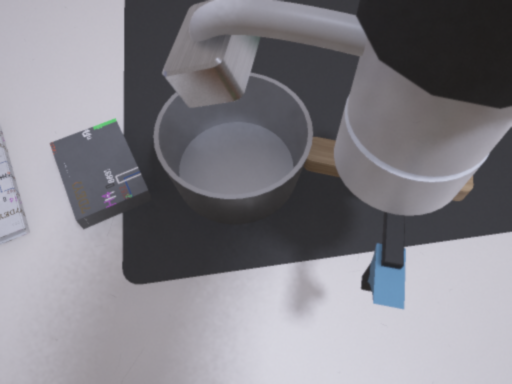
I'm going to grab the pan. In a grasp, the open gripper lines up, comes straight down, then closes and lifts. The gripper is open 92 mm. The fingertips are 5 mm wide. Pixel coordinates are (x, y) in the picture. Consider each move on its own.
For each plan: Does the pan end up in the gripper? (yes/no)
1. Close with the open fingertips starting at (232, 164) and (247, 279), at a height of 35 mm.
yes
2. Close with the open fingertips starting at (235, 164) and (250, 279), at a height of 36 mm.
yes
